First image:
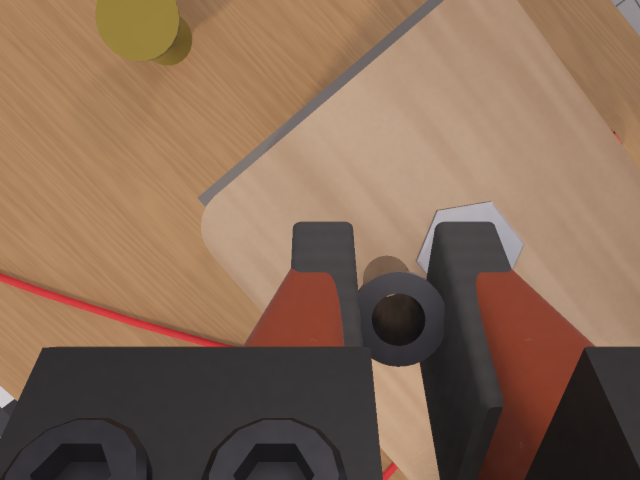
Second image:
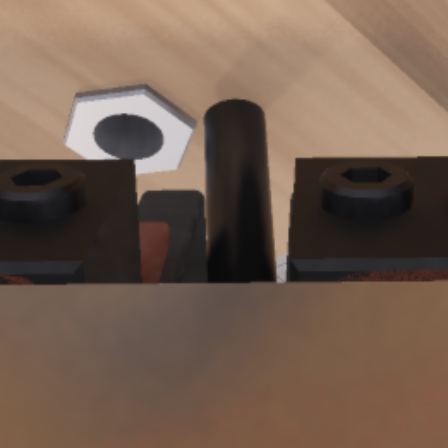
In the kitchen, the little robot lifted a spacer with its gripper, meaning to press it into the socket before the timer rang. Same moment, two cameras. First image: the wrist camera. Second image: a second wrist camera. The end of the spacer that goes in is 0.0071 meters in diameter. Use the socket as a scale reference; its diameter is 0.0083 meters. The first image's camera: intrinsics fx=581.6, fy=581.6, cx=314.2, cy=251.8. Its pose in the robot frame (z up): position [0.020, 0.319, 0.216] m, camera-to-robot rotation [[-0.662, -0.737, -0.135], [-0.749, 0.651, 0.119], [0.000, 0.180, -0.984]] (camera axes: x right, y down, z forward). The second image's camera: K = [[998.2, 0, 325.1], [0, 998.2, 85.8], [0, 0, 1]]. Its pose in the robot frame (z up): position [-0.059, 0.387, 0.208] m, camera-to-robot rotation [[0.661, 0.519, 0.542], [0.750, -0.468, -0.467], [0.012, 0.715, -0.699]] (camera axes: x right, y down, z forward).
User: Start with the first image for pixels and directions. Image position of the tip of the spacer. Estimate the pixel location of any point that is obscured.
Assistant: (386, 279)
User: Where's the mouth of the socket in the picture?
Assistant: (471, 253)
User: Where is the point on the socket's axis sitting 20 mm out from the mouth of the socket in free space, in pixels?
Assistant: (517, 284)
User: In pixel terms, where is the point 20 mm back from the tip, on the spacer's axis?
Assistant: (393, 302)
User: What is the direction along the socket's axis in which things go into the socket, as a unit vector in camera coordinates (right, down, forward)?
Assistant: [0.00, -0.18, 0.98]
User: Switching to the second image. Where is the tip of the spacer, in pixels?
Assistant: (234, 118)
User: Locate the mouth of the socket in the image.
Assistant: (128, 137)
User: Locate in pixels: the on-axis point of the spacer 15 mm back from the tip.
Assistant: (240, 230)
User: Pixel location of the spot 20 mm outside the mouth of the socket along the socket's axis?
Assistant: (104, 281)
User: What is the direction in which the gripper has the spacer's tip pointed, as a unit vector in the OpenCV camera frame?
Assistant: [-0.10, -0.77, 0.63]
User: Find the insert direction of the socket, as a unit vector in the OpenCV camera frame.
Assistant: [-0.01, -0.72, 0.70]
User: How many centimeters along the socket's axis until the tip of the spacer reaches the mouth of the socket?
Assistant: 0.06 cm
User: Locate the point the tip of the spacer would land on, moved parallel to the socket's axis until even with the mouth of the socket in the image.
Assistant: (234, 114)
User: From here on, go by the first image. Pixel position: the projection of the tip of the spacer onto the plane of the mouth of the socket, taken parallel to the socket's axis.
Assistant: (386, 278)
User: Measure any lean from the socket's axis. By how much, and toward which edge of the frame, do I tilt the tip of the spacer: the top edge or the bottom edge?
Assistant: 5° toward the top edge
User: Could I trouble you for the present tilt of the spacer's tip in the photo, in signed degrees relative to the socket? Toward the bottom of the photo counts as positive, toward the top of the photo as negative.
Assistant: +5°
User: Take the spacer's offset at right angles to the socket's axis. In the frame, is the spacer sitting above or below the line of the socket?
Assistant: Below
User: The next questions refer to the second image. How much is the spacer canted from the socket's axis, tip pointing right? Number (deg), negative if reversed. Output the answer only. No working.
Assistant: -6
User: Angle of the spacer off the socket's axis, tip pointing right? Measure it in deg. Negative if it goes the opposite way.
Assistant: -6
